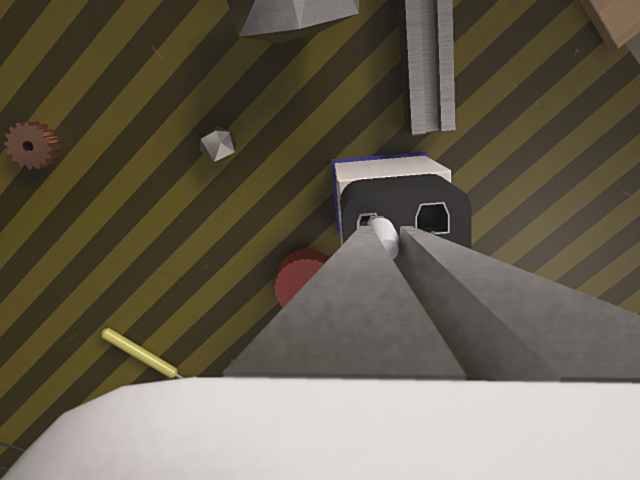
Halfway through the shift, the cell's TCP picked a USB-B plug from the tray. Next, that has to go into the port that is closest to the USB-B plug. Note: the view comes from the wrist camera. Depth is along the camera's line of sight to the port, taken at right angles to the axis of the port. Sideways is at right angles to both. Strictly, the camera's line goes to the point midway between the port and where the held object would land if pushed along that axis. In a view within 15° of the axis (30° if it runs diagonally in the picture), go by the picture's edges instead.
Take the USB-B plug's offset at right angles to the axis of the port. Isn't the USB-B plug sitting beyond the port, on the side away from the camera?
No
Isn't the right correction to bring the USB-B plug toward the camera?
No
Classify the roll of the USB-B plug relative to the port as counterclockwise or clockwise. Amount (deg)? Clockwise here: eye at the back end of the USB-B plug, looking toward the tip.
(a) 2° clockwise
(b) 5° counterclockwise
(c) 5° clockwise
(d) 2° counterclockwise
c
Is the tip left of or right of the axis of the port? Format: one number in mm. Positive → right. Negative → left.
3.3
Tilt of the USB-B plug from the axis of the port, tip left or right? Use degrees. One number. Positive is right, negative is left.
0
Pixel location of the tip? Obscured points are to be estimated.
(376, 223)
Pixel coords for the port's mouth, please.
(368, 223)
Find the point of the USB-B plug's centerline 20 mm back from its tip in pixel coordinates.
(381, 236)
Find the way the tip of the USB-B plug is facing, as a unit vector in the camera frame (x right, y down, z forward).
[0.01, -0.29, 0.96]
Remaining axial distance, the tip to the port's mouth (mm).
7.2 mm
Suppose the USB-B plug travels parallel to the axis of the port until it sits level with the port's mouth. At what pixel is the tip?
(374, 219)
